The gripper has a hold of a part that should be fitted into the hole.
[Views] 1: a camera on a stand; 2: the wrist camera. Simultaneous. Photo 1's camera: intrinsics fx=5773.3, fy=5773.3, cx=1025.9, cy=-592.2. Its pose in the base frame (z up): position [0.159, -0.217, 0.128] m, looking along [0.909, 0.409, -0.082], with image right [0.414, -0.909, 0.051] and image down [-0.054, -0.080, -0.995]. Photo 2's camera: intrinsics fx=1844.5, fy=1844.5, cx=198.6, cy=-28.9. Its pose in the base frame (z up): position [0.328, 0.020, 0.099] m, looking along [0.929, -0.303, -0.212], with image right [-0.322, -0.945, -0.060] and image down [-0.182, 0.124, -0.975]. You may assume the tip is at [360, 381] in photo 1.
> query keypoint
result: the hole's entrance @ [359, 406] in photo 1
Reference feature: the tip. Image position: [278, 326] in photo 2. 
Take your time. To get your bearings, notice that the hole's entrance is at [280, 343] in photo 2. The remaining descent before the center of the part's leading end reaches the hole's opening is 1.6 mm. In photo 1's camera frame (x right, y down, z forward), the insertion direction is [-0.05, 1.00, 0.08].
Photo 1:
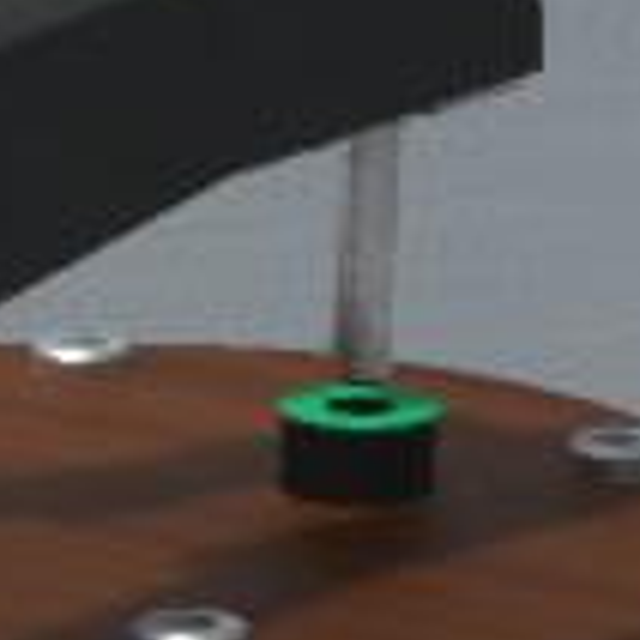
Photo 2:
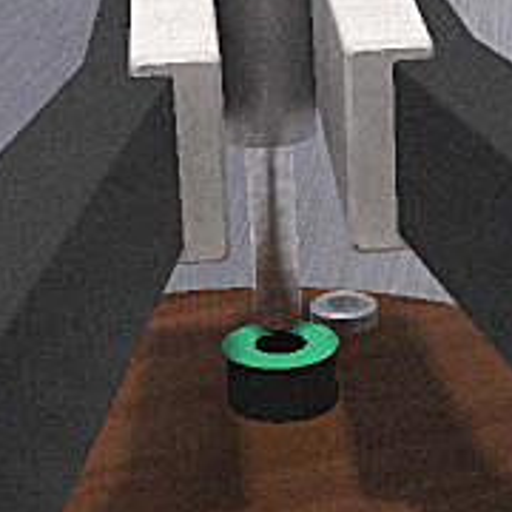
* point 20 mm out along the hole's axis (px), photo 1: [372, 97]
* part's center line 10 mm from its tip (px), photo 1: [366, 227]
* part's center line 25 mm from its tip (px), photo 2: [263, 54]
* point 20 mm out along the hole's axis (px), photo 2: [268, 128]
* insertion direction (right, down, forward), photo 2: [0.06, 0.98, 0.21]
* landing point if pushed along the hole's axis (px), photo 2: [279, 343]
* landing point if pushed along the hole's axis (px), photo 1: [359, 406]
